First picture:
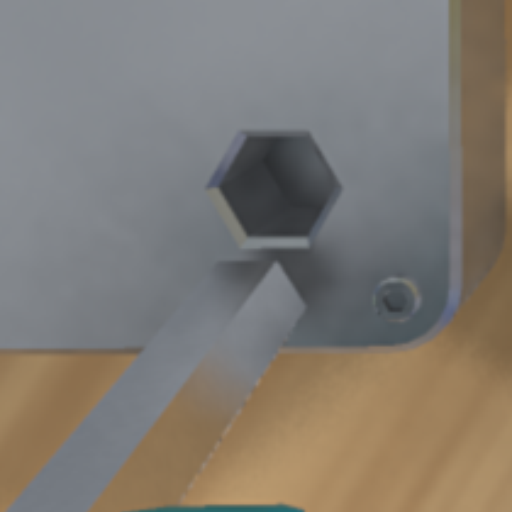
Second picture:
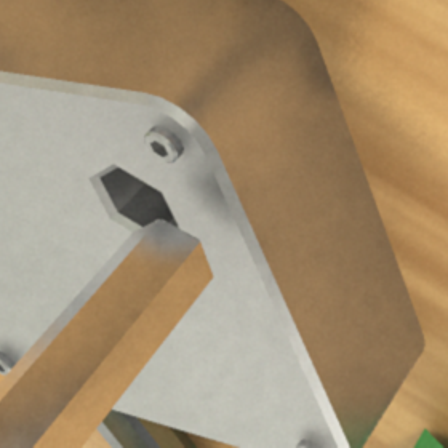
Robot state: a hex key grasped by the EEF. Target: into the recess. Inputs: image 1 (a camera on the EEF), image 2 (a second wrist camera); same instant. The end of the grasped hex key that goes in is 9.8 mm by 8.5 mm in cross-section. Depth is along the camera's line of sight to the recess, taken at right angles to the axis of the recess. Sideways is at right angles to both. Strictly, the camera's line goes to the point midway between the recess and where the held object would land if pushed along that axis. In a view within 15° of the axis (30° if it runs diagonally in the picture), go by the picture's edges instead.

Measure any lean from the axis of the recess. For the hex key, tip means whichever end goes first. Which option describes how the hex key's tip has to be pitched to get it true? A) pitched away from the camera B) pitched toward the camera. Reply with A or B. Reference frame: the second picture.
B

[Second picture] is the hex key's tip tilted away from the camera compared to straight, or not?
yes

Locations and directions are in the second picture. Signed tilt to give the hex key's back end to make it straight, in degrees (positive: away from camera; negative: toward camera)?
+7°

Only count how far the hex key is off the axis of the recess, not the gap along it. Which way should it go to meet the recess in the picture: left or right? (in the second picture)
Left

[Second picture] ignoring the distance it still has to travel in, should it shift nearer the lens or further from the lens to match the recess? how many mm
further from the lens, 6.5 mm
